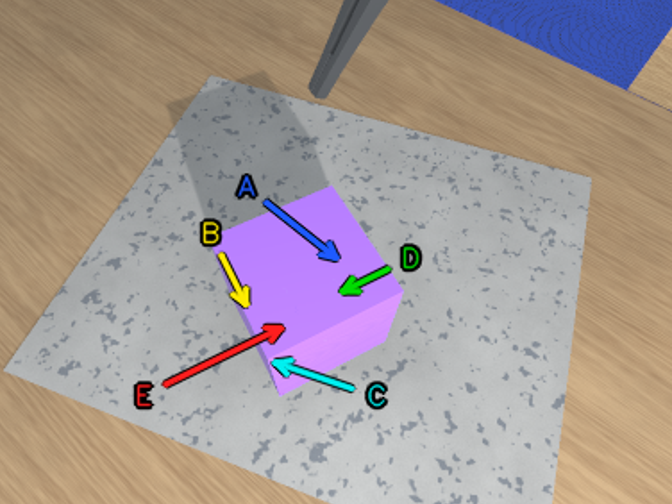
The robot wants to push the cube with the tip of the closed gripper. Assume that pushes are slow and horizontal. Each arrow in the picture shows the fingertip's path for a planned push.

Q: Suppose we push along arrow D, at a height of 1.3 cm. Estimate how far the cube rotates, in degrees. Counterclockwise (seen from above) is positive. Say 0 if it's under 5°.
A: 0
